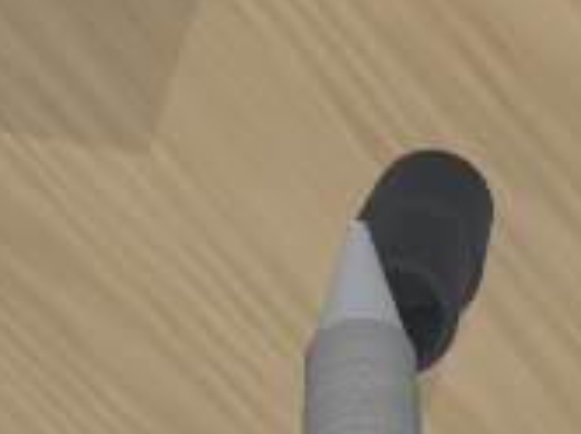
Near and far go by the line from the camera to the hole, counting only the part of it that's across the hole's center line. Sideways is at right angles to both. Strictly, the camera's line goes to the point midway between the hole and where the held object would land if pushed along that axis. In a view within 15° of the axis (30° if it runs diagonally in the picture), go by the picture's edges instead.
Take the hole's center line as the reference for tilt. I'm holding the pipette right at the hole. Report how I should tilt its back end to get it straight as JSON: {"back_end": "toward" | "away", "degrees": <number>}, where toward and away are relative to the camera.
{"back_end": "toward", "degrees": 15}
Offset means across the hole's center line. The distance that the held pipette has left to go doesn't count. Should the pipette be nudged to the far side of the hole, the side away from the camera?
Yes
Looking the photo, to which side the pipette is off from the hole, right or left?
Left
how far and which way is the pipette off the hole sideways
8.8 mm left
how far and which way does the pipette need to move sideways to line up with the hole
8.8 mm right
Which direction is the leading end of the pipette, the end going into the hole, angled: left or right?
left
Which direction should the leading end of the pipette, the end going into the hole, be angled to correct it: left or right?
right
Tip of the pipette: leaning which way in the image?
Left
